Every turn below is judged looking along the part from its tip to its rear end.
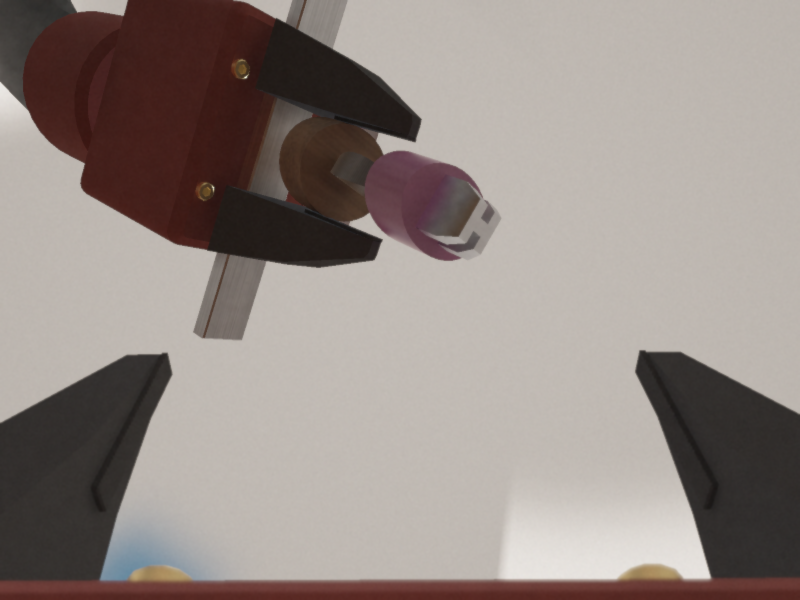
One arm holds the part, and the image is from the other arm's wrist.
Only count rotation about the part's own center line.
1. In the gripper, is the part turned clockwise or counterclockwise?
Clockwise
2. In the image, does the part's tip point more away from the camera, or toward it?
Toward
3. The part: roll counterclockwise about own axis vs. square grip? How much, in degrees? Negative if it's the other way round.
-14.2
